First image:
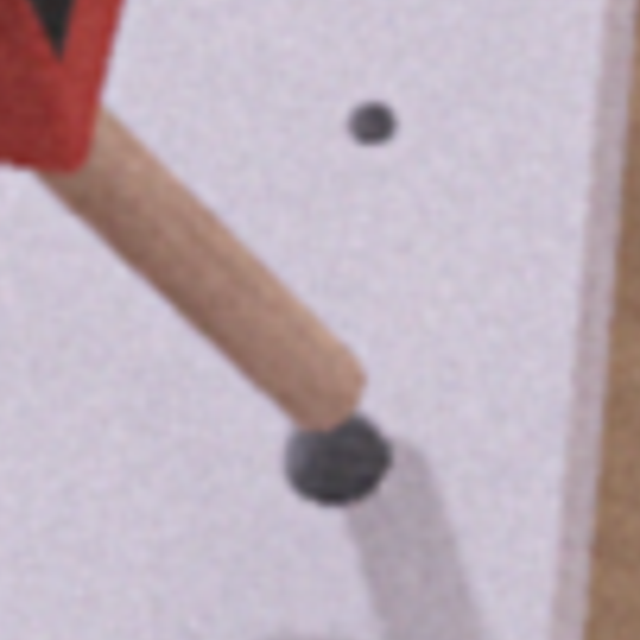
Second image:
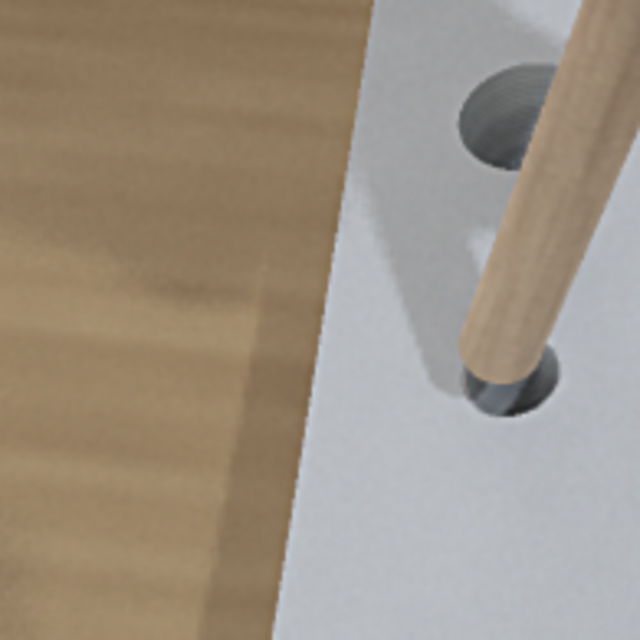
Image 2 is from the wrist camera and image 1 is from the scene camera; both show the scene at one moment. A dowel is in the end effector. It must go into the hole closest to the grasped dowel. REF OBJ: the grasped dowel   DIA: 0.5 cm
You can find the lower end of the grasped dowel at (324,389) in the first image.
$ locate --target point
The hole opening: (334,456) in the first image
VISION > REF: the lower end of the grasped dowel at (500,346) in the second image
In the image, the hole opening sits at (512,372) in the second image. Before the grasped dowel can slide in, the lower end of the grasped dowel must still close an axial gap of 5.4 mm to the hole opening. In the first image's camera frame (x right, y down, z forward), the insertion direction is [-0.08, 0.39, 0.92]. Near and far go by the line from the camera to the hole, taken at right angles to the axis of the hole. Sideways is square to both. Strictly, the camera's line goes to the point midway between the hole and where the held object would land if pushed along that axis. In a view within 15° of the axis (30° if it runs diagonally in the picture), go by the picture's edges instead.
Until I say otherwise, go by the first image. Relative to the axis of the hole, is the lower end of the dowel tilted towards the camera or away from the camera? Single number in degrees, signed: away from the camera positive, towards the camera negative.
-8

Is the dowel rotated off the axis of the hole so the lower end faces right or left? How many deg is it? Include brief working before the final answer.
Lower end at (324,389)
20 mm back along its center line: (140,210)
If it were straight, that would be at (278,212)
The difference has a component of 133.5 px left
At about 20.6 px/mm, that's 133.5 / 20.6 = 6.5 mm
Its top leans asin(6.5 / 20) = 19° that way, so its lower end points right
Final answer: 19° right

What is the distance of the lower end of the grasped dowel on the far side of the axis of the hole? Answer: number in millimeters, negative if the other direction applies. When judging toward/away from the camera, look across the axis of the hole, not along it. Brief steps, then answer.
The first image: lower end at (324,389), hole at (334,456)
The second image: lower end at (500,346), hole at (512,372)
Let g be the gap along the axis, d the offset away from the first image's camera, and s the offset to the right in the first image
s ≈ 0.4 mm
In the first image it looks 3.6 mm out along the axis: 0.44 g + 0.9 d = 3.6
In the second image it looks 1.7 mm out along the axis: 0.54 g - 0.84 d - 0.03 s = 1.7
Solving: g = 5.3 mm, d = 1.4 mm
Final answer: +1.4
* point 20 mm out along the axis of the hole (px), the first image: (291,288)
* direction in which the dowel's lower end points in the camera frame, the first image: [0.27, 0.40, 0.88]
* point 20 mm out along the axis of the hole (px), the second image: (459,179)
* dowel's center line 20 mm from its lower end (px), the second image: (579,148)
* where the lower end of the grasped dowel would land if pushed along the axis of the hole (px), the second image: (513,393)
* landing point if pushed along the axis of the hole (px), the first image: (335,432)
